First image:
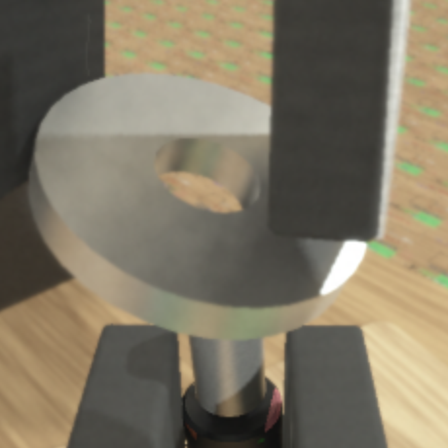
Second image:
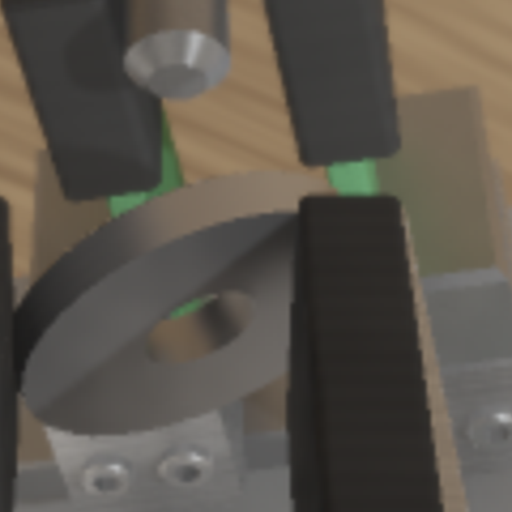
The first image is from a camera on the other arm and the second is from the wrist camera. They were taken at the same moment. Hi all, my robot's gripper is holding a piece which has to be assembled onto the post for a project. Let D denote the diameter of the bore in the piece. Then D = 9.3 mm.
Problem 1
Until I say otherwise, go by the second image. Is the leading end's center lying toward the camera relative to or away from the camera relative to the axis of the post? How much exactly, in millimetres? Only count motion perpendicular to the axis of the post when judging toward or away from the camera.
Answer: Away, 8 mm
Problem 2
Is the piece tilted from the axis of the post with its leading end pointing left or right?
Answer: Left
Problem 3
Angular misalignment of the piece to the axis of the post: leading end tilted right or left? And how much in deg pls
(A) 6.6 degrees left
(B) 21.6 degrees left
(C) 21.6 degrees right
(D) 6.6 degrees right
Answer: B
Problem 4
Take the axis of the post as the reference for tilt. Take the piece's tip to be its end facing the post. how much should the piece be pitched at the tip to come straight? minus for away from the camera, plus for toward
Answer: -2.4°
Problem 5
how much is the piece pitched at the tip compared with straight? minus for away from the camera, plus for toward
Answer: +2.4°
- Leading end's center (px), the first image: (194, 207)
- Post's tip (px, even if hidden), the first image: (222, 277)
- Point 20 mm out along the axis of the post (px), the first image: (210, 106)
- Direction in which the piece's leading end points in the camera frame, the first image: [-0.33, 0.77, 0.54]
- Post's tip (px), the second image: (177, 82)
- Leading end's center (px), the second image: (180, 286)
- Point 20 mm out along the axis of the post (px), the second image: (179, 297)
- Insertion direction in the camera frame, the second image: [0.00, -0.76, 0.64]
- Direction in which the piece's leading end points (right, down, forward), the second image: [-0.37, -0.73, 0.57]
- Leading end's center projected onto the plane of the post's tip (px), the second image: (179, 140)
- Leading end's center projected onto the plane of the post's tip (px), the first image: (205, 326)
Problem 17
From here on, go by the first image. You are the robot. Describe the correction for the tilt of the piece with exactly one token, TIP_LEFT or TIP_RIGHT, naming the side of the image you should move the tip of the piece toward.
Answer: TIP_RIGHT
